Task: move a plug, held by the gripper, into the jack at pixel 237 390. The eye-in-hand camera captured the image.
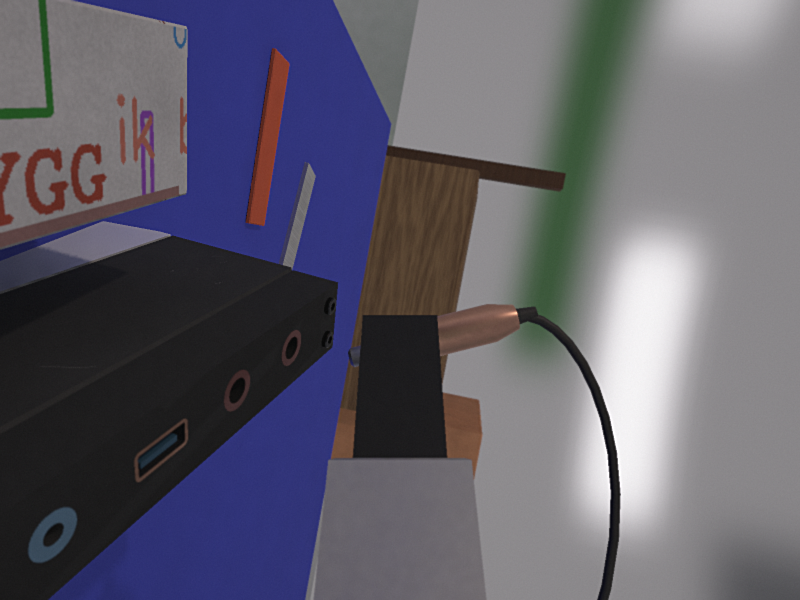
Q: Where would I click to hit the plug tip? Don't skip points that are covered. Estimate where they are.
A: x=349, y=358
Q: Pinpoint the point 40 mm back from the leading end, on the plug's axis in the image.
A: x=486, y=324
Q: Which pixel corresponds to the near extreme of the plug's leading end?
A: x=348, y=356
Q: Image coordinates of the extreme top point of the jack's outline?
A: x=242, y=377
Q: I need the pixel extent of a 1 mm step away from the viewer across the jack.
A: 2.2
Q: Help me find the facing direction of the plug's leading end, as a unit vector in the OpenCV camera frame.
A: [-0.97, 0.24, -0.02]
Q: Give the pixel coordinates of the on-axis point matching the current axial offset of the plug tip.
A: x=278, y=404
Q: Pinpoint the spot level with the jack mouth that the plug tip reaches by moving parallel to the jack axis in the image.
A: x=315, y=347
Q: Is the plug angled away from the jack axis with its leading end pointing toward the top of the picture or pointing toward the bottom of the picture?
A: down
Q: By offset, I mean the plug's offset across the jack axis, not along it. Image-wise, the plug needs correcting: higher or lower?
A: Lower
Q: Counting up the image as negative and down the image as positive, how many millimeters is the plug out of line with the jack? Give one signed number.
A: -16.2 mm
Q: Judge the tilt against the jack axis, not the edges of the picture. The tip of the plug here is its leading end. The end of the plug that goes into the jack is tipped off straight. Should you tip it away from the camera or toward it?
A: away
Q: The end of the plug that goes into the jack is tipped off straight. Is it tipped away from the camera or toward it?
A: toward
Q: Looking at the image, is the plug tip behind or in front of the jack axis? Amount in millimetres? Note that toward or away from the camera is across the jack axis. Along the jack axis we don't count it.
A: behind, 34.5 mm
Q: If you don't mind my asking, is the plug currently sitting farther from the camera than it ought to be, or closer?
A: farther
